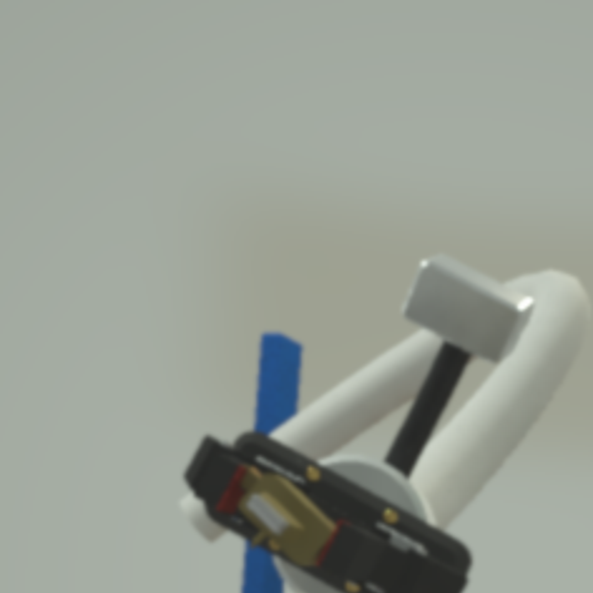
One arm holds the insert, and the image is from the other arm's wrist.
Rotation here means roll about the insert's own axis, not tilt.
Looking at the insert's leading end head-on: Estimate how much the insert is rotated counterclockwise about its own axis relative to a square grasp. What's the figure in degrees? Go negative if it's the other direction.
-15
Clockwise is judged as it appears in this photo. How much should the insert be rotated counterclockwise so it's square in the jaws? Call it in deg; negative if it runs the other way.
15
